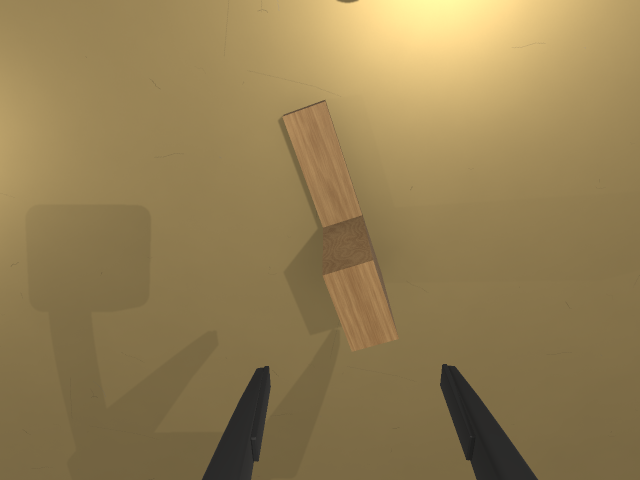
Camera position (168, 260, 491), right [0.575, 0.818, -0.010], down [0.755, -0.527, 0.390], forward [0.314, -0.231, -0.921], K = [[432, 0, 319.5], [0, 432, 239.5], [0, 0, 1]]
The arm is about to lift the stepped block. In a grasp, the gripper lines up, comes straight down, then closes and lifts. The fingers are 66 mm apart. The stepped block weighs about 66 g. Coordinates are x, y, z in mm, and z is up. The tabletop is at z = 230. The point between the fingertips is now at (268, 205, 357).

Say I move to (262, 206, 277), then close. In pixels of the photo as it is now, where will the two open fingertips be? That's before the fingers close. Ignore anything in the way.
(281, 270) and (400, 268)

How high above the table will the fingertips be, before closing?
47 mm

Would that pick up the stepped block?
Yes
